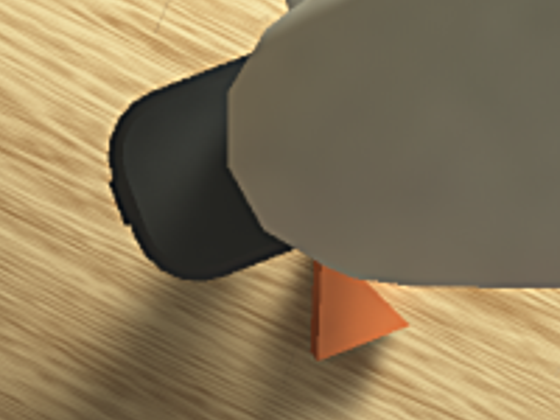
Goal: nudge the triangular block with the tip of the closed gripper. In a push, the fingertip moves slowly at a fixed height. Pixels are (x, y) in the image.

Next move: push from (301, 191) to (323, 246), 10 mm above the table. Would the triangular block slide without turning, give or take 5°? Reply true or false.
true
